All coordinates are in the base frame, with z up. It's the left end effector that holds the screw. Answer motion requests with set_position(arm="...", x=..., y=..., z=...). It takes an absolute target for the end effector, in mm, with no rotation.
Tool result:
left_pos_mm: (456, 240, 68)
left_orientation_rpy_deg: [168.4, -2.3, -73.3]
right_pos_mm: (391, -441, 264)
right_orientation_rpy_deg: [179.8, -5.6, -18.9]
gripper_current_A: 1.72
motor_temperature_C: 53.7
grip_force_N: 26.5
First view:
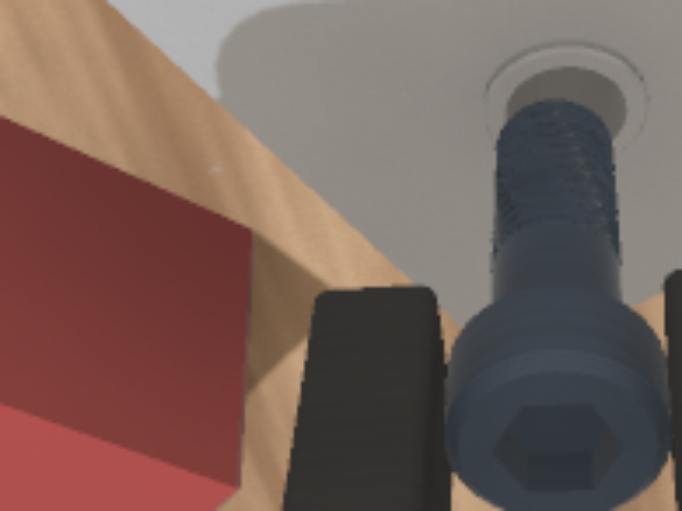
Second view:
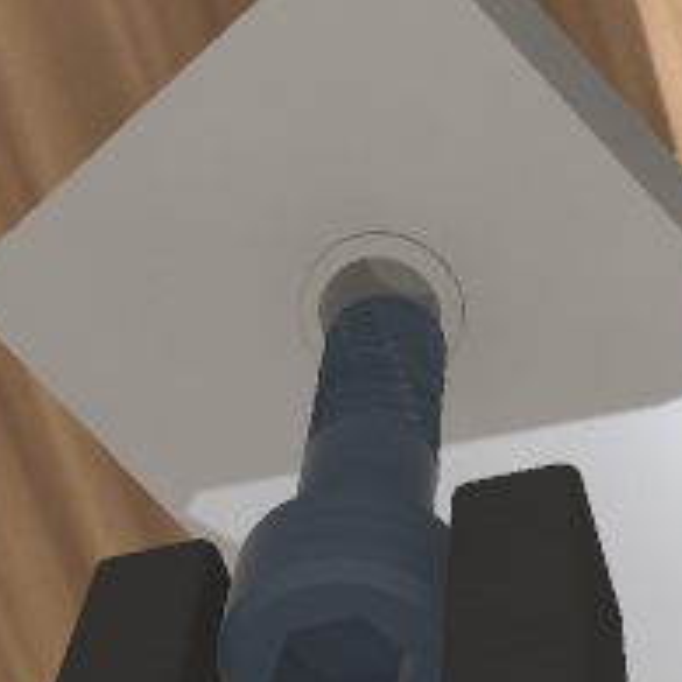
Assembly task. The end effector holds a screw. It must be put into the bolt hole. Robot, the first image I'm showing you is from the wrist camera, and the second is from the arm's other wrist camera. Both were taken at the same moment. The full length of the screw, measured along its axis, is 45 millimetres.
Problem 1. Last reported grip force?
26.5 N
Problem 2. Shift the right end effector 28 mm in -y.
set_position(arm="right", x=391, y=-469, z=264)
